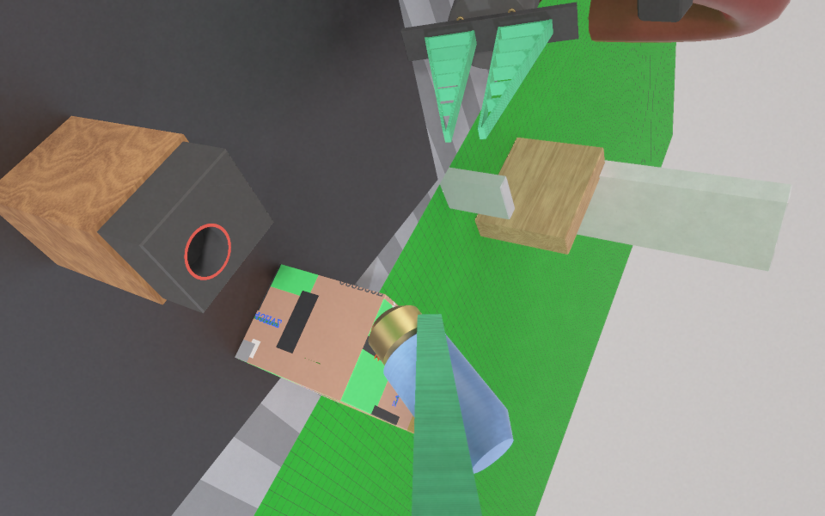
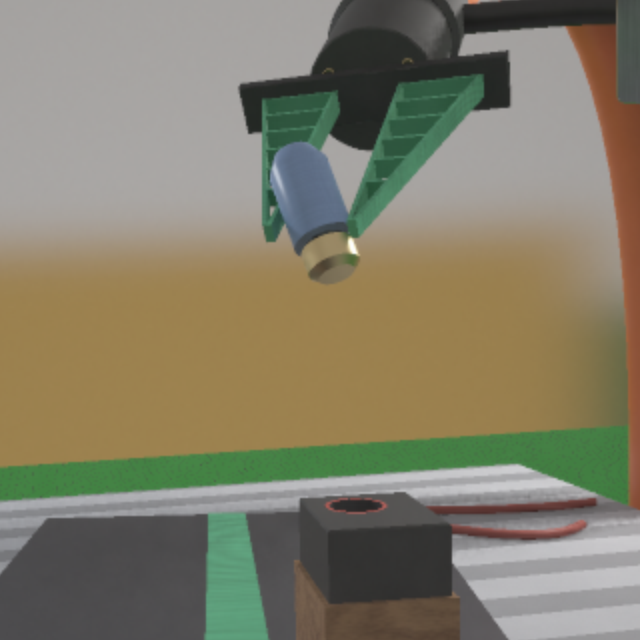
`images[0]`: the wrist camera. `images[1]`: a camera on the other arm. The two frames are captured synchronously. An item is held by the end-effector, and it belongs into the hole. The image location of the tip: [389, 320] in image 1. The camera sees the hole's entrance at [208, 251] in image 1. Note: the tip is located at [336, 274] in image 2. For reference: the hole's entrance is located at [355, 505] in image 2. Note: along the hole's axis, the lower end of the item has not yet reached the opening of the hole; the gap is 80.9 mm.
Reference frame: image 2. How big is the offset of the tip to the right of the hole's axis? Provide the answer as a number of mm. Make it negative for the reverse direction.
-5.1

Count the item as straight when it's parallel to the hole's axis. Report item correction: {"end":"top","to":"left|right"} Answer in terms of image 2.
{"end":"top","to":"right"}

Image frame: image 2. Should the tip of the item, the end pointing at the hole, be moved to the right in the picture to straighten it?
No

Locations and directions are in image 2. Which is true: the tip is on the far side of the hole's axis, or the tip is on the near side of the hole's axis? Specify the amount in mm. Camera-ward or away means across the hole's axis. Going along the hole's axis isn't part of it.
1.4 mm to the far side

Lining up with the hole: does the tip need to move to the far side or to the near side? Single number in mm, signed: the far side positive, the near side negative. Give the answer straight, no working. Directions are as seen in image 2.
-1.4

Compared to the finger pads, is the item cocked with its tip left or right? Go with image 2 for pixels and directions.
Right

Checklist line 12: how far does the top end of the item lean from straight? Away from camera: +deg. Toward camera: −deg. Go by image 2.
26°

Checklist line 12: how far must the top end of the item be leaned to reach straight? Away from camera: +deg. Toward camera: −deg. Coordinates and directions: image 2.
-26°
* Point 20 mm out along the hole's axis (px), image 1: [246, 263]
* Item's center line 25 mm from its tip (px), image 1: [435, 381]
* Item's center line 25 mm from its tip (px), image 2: [314, 214]
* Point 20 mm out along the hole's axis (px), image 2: [354, 449]
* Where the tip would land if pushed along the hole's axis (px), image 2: [341, 504]
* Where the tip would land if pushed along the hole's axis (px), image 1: [210, 264]
